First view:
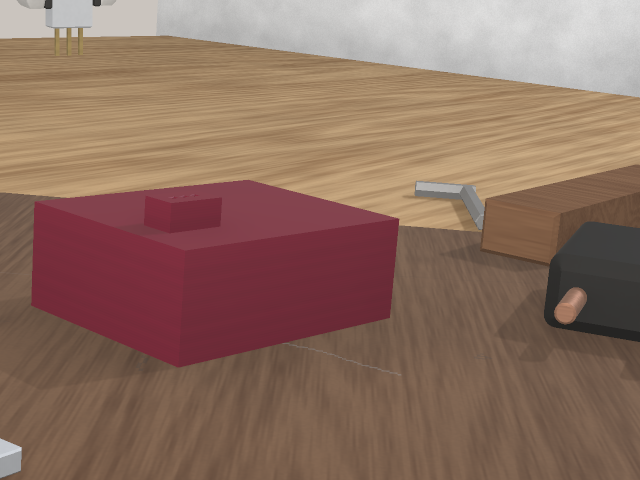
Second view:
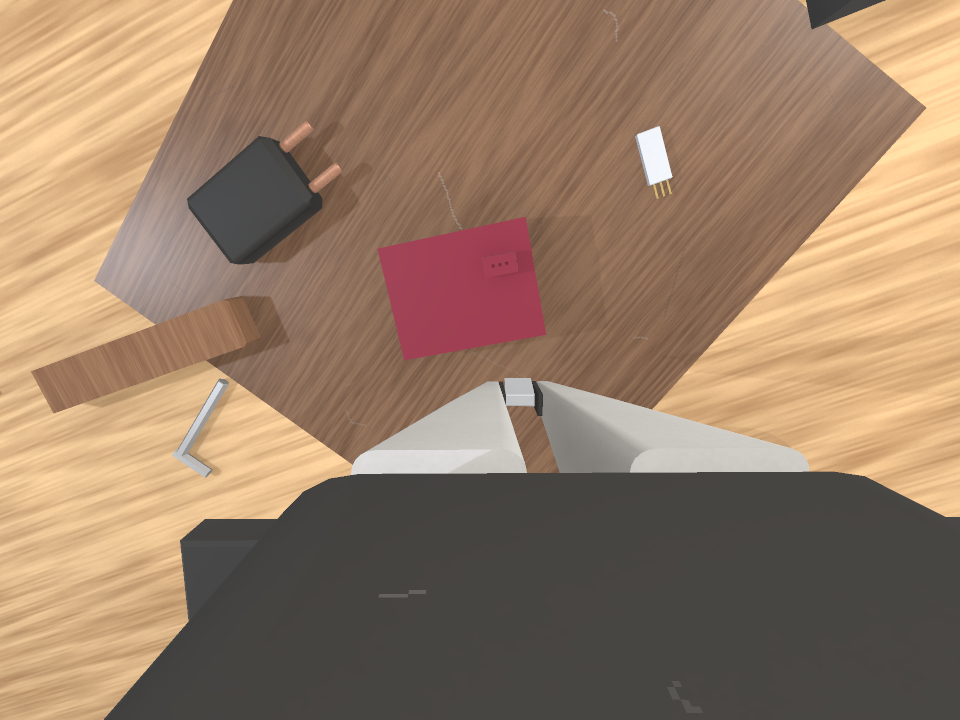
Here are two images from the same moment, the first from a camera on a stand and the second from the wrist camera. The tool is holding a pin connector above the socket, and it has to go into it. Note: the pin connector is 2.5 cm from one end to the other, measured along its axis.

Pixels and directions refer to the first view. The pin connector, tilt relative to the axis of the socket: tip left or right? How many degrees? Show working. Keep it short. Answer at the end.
Tip at (68, 55)
10 mm back along its center line: (68, 5)
If it were straight, that would be at (70, 5)
The difference has a component of 1.6 px left
At about 5.07 px/mm, that's 1.6 / 5.07 = 0.3 mm
Its tail end leans asin(0.3 / 10) = 2° that way, so its tip points right
Answer: 2° right
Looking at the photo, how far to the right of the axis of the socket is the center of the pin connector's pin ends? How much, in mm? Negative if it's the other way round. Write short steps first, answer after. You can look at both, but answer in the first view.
Tip at (68, 55), socket at (184, 196)
Gap along the axis ≈ 22.1 mm
Pushed straight in, it lands at (64, 162)
Its miss has a component of 120.4 px left
Scale that way ≈ 5.14 px/mm
Offset = 120.4 / 5.14 = 23.4 mm
Answer: -23.4
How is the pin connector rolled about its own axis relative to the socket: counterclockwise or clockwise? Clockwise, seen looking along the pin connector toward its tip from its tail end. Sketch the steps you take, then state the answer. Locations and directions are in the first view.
Across its tip, its midline runs from (55, 55) to (82, 54)
Matched to the socket, that would run from (56, 55) to (80, 54)
So it's rolled about 11° clockwise
Answer: Clockwise
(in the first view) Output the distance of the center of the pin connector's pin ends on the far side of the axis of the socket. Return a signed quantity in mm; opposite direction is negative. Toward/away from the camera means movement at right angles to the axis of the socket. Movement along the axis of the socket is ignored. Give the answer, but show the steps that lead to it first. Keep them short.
Tip at (68, 55), socket at (184, 196)
Gap along the axis ≈ 22.1 mm
Pushed straight in, it lands at (64, 162)
Its miss has a component of 27.7 px to the far side
Scale that way ≈ 0.93 px/mm
Offset = 27.7 / 0.93 = 29.8 mm
Answer: 29.8
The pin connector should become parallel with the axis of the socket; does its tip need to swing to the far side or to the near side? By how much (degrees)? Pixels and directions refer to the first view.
2° to the near side
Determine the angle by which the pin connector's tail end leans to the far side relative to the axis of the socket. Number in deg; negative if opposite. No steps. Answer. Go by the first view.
-2
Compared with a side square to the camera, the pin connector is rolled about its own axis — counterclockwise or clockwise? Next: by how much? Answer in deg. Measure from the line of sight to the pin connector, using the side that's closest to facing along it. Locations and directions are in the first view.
25° counterclockwise
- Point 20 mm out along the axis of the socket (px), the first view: (190, 89)
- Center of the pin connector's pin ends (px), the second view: (517, 378)
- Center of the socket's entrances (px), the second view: (499, 264)
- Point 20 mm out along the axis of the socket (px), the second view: (496, 268)
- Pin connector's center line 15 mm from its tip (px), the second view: (518, 390)
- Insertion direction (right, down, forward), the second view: [0.10, -0.23, 0.97]
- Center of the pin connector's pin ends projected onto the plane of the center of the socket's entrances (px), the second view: (517, 362)
